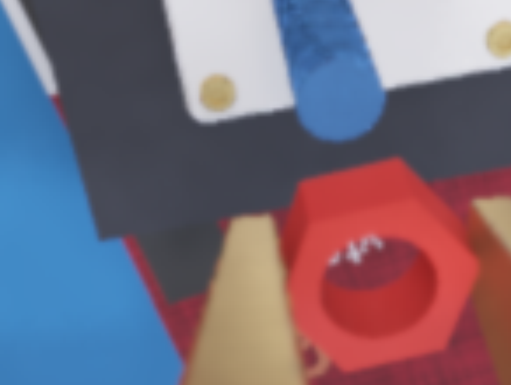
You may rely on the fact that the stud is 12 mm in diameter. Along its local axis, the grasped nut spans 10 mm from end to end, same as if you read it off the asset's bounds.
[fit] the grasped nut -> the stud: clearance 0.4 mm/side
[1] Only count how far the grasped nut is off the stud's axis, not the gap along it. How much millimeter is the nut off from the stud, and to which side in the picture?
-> 1.9 mm to the left
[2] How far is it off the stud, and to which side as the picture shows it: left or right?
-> 1.9 mm to the left
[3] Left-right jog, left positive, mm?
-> -1.9 mm
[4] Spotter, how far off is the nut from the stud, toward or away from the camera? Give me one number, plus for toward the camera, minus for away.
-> -6.4 mm
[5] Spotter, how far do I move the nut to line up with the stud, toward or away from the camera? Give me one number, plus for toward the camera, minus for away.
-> +6.4 mm
